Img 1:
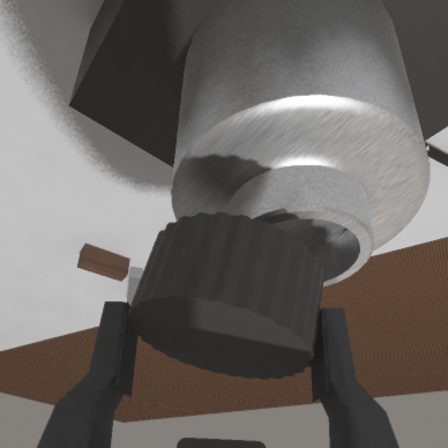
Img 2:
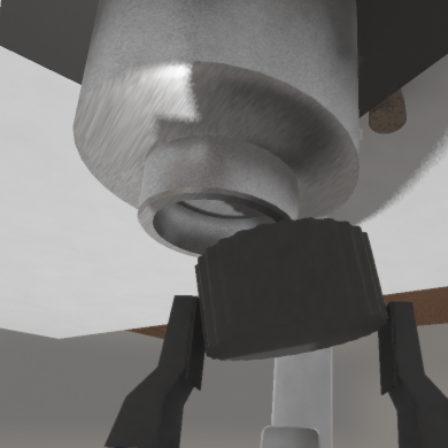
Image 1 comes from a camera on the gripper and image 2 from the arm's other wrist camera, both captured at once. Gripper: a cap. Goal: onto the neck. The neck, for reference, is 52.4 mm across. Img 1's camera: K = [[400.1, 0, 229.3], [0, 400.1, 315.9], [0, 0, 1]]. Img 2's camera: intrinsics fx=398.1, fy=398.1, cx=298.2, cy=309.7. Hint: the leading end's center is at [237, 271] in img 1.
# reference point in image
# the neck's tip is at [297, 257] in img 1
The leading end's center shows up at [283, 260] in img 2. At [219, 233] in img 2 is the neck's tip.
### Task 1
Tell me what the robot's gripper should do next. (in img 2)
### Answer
Swing the cap's rear end 11.7° left, pivoting on its leading end. Move the cap 22.0 mm left. Then push it straight on.

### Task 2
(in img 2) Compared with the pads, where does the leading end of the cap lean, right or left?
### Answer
Left

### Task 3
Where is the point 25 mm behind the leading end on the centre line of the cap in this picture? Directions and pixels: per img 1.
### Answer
[220, 336]

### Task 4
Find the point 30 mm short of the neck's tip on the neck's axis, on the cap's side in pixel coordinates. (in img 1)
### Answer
[302, 334]

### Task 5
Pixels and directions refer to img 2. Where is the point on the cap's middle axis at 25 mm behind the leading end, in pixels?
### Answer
[296, 332]

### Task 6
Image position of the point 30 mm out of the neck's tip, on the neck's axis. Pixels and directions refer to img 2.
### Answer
[212, 319]

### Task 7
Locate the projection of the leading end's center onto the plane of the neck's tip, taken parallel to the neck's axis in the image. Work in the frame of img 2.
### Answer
[284, 238]

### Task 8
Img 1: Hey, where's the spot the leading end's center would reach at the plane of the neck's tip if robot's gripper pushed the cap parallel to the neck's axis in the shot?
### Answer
[237, 251]

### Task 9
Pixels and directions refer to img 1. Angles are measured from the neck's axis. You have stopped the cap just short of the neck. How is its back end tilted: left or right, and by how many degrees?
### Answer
Left, 11.5°
